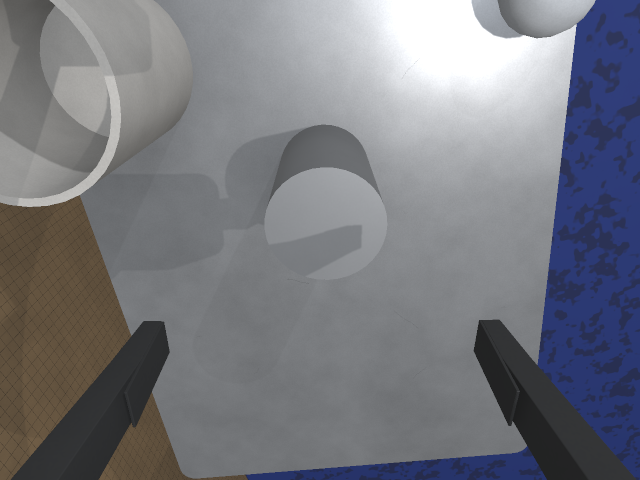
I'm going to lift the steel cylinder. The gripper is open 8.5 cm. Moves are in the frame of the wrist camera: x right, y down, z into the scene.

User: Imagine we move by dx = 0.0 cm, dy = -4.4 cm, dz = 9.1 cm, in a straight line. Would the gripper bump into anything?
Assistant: No.

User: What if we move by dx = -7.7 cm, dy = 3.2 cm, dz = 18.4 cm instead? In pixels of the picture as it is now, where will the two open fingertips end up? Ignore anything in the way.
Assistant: (144, 325) and (269, 325)

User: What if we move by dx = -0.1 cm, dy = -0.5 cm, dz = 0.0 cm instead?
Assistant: (163, 319) and (472, 318)
